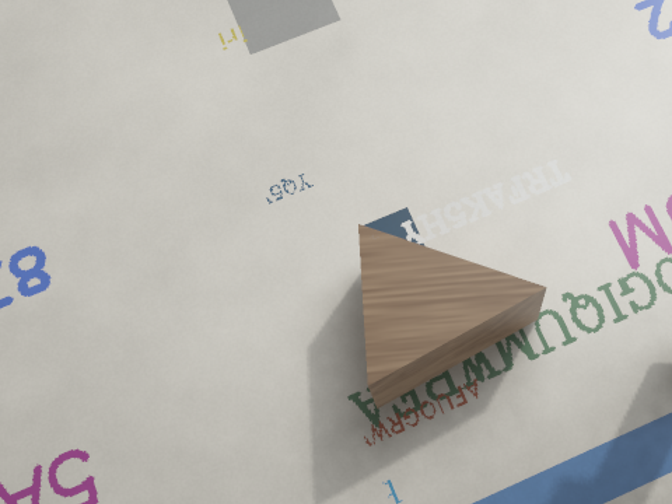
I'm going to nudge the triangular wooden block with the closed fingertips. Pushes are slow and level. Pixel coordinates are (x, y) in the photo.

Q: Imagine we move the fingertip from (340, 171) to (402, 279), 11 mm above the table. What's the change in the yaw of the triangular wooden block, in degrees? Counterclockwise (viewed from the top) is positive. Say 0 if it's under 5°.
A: 16
